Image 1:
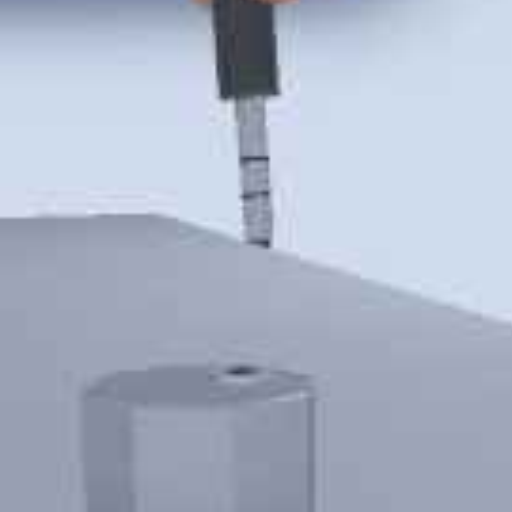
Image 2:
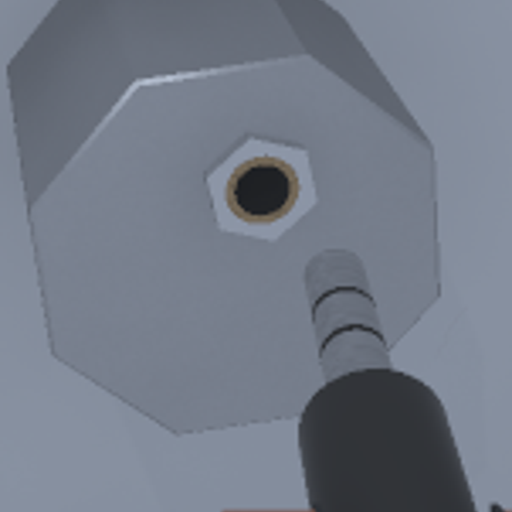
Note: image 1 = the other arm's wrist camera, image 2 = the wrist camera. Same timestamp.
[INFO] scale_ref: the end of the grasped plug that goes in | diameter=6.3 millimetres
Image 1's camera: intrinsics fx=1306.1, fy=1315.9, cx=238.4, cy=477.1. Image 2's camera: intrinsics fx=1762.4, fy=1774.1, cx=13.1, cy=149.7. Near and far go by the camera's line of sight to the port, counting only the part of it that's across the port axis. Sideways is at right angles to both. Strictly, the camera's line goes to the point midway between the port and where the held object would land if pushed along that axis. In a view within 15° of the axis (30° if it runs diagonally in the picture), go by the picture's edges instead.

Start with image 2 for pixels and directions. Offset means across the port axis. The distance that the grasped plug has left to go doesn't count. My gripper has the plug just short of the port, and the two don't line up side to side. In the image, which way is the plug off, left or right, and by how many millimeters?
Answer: Right, 3.3 mm
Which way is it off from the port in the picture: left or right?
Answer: Right
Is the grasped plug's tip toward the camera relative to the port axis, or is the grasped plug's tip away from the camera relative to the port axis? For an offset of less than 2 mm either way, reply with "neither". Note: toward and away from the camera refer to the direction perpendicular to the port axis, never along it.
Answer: toward
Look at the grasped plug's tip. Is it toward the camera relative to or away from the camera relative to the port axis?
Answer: toward
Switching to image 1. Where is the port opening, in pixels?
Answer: x=241, y=371
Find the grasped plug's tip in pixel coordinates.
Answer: x=259, y=240
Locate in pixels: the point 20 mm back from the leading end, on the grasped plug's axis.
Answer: x=252, y=145
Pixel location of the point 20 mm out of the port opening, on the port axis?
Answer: x=240, y=279
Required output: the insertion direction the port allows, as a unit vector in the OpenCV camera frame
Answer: [0.02, 0.97, 0.26]
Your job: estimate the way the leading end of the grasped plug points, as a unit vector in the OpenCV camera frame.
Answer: [0.08, 0.98, 0.16]
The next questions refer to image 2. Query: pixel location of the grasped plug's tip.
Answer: x=333, y=271
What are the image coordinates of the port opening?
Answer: x=262, y=190
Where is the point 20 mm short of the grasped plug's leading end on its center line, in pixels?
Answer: x=358, y=373
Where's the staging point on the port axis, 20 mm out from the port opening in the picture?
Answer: x=297, y=269
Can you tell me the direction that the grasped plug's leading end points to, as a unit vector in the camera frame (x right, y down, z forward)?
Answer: [0.05, -0.41, 0.91]
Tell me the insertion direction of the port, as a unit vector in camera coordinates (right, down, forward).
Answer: [-0.06, -0.41, 0.91]
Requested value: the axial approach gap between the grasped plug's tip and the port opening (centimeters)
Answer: 2.82 cm
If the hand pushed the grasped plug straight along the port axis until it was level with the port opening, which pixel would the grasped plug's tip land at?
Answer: x=278, y=159
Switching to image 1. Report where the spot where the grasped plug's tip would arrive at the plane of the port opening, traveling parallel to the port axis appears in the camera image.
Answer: x=261, y=370
